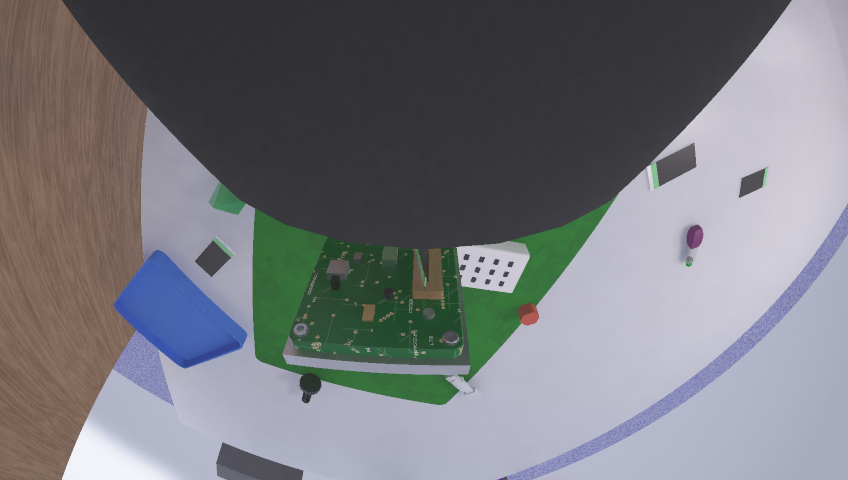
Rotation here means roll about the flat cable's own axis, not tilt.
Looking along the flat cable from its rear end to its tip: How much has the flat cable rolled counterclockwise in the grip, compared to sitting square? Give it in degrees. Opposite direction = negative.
11.0
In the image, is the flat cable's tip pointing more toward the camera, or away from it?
Away
